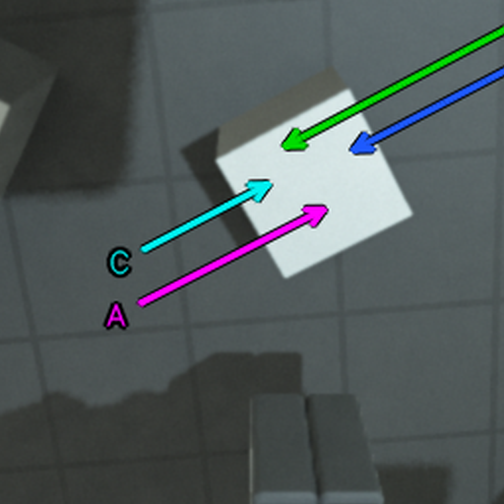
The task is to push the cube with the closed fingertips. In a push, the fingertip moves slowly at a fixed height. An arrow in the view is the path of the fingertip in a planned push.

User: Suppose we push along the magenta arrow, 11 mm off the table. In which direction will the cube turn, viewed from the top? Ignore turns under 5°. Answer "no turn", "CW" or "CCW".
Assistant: CCW
